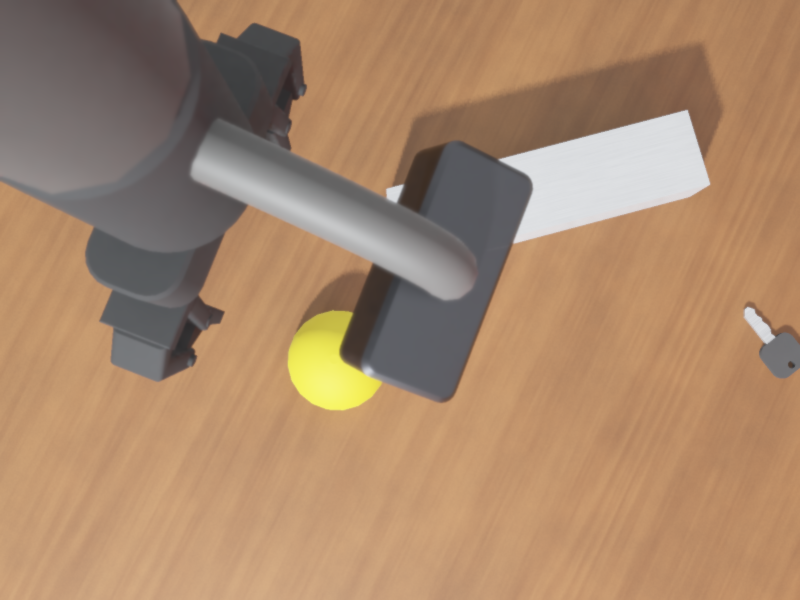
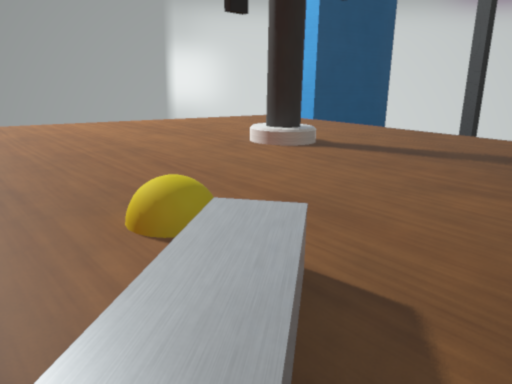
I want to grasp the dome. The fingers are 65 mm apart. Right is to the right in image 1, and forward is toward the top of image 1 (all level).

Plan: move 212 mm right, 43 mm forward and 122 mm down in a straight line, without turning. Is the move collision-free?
No
